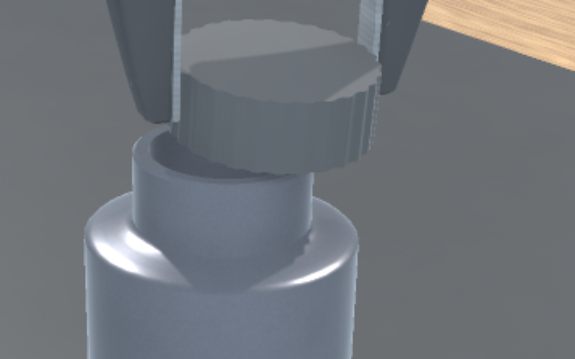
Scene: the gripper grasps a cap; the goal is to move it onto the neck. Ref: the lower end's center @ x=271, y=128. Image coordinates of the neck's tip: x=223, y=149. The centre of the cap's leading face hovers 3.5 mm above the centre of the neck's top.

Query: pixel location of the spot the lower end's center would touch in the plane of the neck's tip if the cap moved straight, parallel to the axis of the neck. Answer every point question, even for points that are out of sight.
x=270, y=142

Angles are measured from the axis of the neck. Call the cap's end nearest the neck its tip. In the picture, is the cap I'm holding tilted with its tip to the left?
Yes

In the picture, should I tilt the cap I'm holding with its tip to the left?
No

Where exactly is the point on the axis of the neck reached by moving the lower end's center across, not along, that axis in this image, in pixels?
x=223, y=135

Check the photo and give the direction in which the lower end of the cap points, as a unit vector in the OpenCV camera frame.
[-0.10, 0.80, 0.59]

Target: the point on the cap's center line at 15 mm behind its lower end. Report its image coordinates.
x=276, y=68

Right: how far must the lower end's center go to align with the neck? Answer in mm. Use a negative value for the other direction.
-11.2

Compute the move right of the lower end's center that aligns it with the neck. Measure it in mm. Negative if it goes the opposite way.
-11.2

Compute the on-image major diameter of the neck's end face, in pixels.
175 px

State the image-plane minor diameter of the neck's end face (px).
66 px

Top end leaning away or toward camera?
toward

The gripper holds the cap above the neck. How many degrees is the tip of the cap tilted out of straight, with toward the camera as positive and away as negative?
-4°

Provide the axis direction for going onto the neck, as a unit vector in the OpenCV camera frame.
[-0.05, 0.84, 0.54]

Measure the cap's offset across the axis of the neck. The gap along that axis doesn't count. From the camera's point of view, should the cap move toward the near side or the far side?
Toward the near side.

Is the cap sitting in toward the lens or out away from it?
out
